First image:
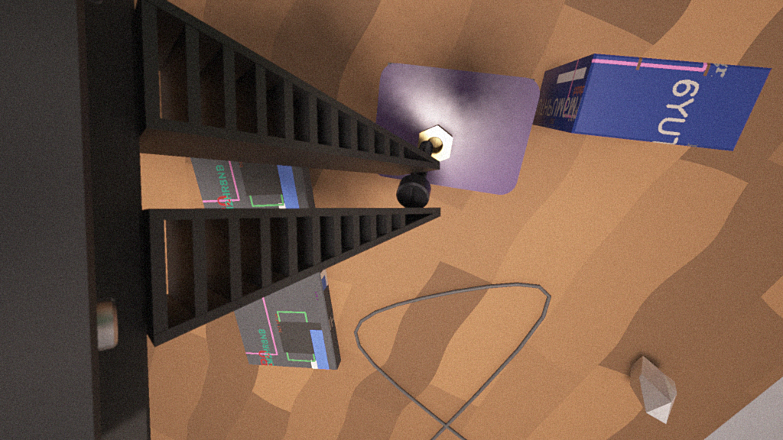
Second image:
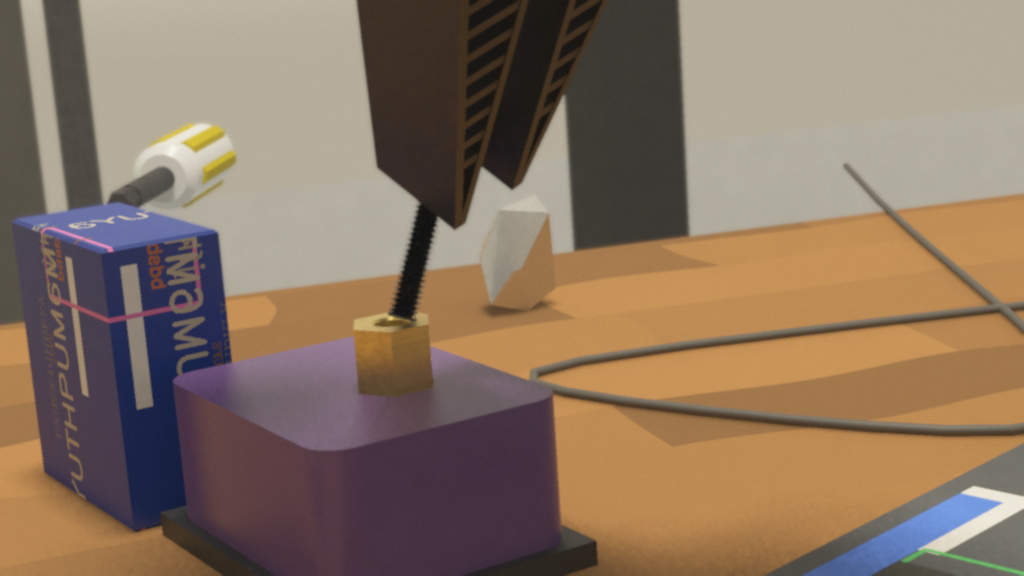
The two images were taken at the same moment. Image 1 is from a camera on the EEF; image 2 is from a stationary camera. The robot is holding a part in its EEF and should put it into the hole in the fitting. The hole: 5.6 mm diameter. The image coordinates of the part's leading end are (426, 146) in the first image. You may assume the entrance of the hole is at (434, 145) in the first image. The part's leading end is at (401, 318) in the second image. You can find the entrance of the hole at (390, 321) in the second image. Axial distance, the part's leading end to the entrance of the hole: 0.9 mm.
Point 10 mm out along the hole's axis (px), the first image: (433, 149)
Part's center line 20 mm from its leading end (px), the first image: (418, 176)
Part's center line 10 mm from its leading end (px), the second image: (417, 256)
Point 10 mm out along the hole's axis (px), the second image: (385, 259)
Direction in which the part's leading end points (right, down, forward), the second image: [-0.24, 0.97, 0.04]
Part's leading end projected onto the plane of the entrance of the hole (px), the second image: (402, 323)
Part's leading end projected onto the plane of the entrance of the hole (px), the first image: (426, 146)

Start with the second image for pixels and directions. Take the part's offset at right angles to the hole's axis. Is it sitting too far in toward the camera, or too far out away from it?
Too far in toward the camera

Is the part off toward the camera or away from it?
toward

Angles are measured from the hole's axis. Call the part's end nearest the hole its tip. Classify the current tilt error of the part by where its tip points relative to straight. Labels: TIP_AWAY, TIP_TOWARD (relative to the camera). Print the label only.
TIP_TOWARD

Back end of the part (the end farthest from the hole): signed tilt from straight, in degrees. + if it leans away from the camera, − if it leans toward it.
9°

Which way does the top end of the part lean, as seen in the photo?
Right

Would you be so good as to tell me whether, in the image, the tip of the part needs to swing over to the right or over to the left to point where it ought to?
It needs to swing 18° over to the right.

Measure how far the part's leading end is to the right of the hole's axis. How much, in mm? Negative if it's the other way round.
1.8

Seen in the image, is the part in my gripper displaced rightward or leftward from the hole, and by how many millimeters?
Rightward, 1.8 mm
